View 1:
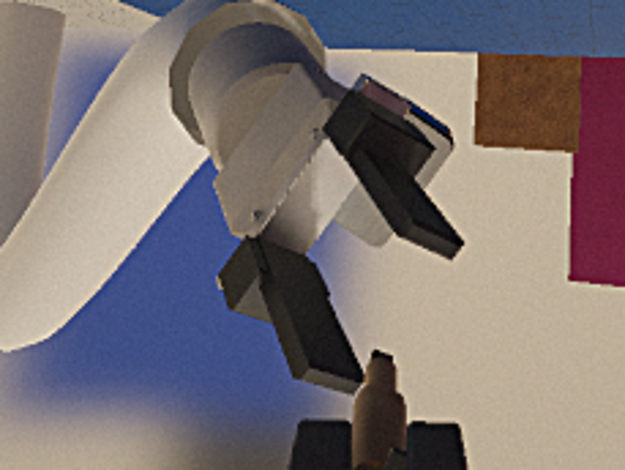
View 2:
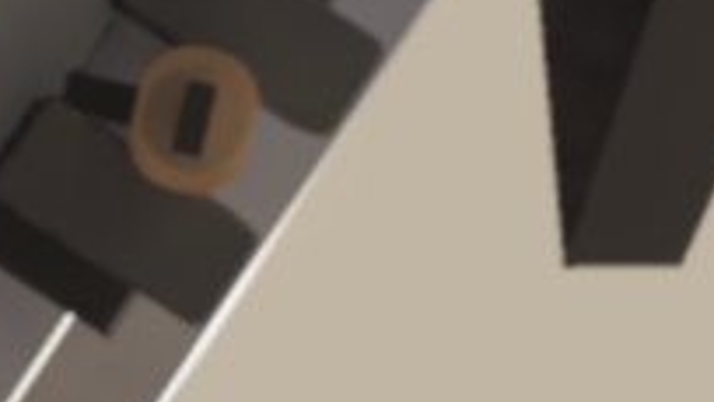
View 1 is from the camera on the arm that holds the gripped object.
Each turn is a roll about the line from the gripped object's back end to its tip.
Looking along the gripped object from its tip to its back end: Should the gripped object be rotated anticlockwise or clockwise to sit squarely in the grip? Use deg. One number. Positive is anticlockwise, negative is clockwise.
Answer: -19.8
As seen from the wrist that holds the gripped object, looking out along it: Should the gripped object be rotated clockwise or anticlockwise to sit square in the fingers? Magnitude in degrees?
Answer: 19.8 degrees anticlockwise
